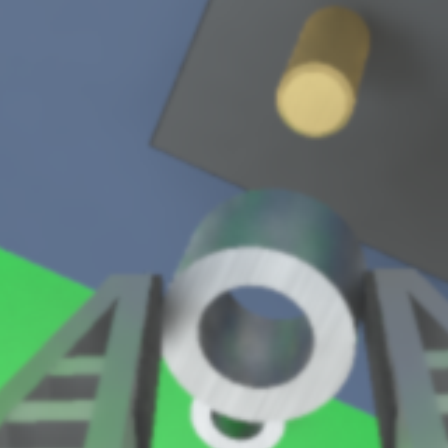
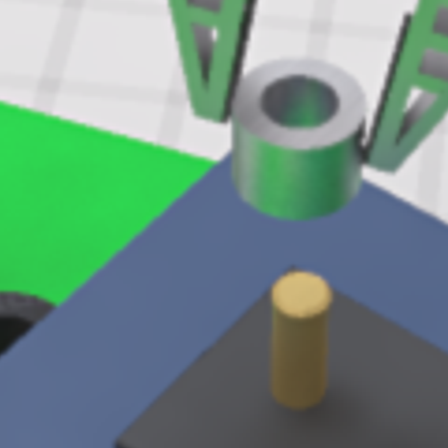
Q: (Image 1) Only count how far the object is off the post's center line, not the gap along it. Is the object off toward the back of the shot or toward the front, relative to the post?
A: Toward the back

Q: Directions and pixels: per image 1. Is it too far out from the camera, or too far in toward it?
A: Too far out from the camera, 5.5 mm.

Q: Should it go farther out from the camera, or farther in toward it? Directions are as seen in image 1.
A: Farther in toward the camera, 5.5 mm.
